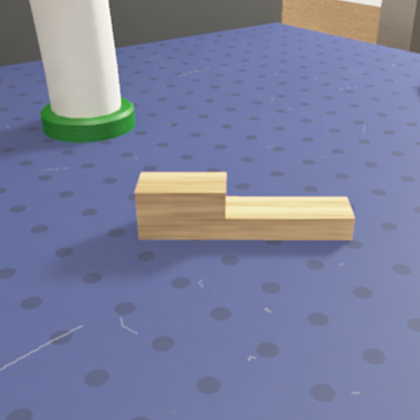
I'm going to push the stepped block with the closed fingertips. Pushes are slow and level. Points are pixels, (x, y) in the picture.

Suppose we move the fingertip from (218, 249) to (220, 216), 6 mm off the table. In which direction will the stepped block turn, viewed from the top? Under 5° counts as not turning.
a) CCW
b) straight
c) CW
c
